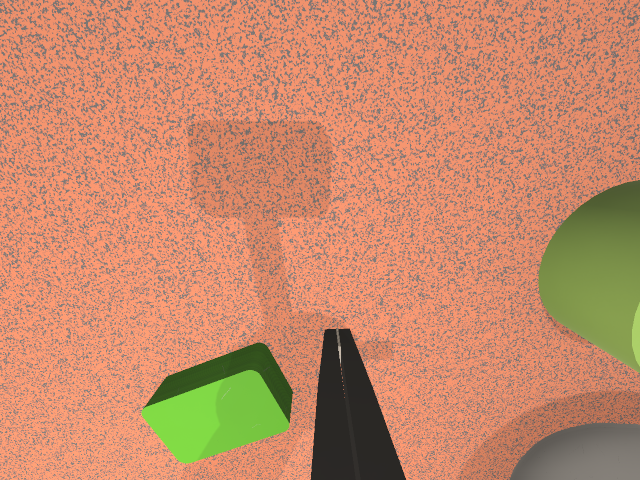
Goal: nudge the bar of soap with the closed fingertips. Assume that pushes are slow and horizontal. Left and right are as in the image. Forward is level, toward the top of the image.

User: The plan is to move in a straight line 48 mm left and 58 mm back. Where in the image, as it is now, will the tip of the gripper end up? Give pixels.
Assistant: (264, 410)

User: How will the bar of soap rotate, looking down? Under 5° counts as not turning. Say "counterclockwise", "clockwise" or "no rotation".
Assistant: clockwise

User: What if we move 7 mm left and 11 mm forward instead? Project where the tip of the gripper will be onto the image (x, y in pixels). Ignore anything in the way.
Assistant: (326, 320)
